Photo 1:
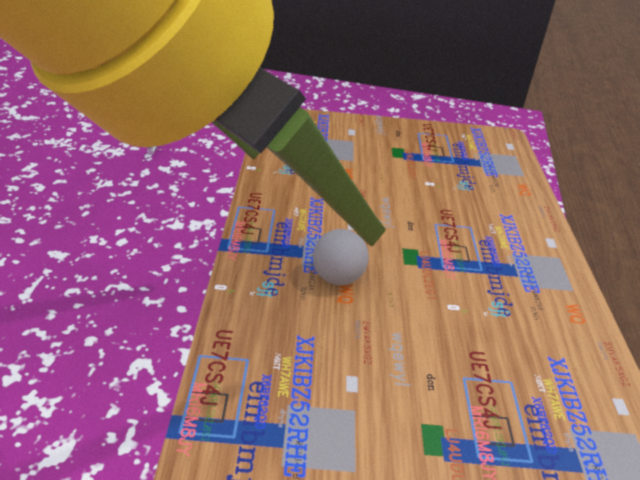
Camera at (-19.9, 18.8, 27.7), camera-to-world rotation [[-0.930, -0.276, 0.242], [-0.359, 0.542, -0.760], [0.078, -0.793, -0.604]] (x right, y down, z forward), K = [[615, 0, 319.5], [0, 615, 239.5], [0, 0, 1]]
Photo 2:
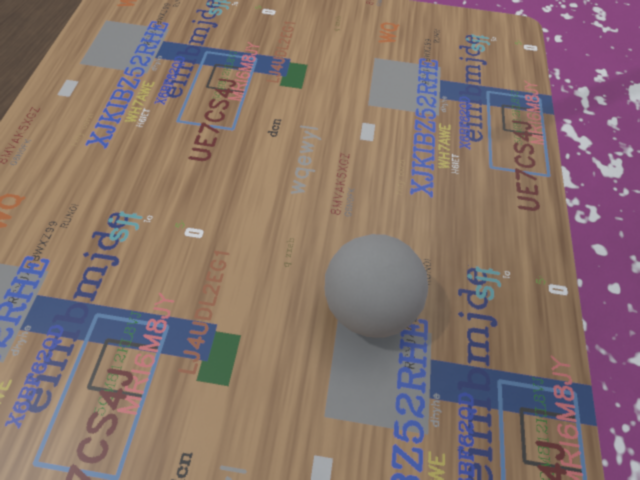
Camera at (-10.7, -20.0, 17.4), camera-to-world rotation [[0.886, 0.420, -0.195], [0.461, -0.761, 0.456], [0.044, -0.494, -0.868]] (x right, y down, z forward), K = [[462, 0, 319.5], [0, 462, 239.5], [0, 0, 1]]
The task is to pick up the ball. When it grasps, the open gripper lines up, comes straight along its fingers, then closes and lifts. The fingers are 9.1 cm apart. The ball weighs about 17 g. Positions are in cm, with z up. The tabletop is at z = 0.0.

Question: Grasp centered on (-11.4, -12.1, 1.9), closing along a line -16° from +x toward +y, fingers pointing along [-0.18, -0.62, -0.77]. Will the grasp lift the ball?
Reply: Yes
